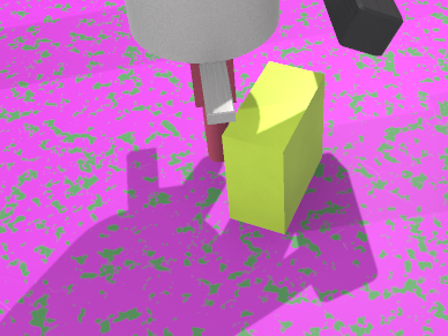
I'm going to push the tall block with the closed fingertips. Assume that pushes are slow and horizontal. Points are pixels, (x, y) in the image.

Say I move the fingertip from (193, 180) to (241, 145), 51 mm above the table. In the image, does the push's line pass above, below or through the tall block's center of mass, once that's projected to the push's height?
Through it

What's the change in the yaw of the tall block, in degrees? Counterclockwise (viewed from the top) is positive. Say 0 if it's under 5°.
0
